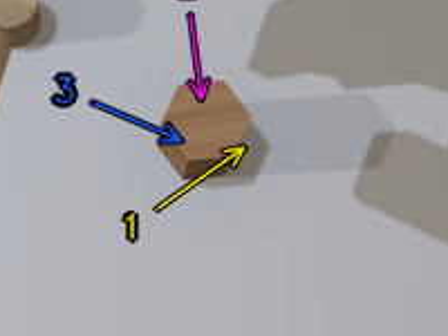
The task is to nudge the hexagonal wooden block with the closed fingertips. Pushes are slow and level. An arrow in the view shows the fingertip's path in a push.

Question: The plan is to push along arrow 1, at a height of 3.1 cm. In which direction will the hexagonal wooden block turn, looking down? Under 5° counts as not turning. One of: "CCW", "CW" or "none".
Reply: CCW

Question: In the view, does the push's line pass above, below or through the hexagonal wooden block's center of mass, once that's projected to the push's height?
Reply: Below it

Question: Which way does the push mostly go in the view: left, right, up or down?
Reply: right

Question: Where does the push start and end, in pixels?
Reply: From [157, 209] to [243, 148]
